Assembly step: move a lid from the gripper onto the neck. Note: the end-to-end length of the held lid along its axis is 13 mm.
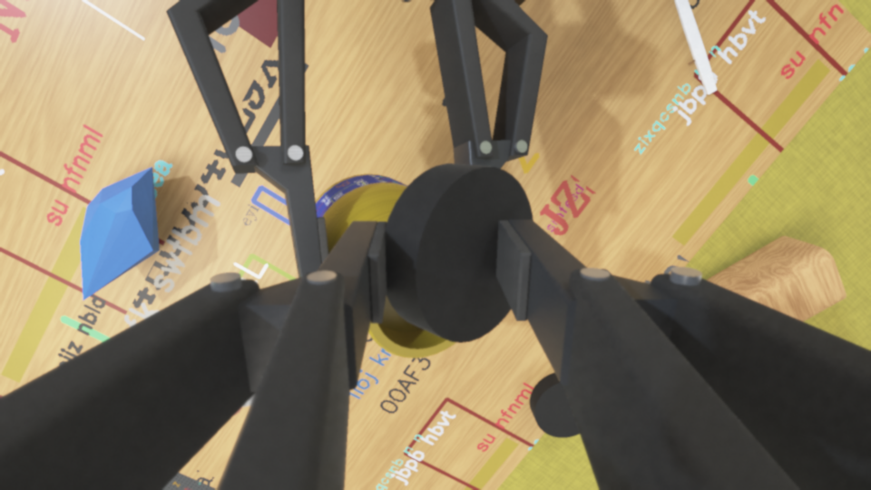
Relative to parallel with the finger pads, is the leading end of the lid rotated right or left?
Left

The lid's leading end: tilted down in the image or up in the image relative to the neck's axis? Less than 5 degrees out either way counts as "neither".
neither

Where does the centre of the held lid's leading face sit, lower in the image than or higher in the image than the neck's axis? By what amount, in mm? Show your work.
Leading end at (445, 247), neck at (426, 301)
Gap along the axis ≈ 11.3 mm
Pushed straight on, it lands at (431, 237)
Its miss has a component of 63.3 px up in the image
Scale that way ≈ 3.08 px/mm
Offset = 63.3 / 3.08 = 20.6 mm
Answer: Higher, 20.6 mm

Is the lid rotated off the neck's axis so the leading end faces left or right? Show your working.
Leading end at (445, 247)
10 mm back along its center line: (472, 254)
If it were straight, that would be at (460, 258)
The difference has a component of 13.7 px right
At about 3.52 px/mm, that's 13.7 / 3.52 = 3.9 mm
Its tail end leans asin(3.9 / 10) = 23° that way, so its leading end points left
Answer: Left

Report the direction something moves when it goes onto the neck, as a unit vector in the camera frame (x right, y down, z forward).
[-0.35, -0.29, 0.89]

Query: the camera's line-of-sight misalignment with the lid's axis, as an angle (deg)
47 degrees

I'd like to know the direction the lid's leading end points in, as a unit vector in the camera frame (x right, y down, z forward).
[-0.69, -0.21, 0.69]
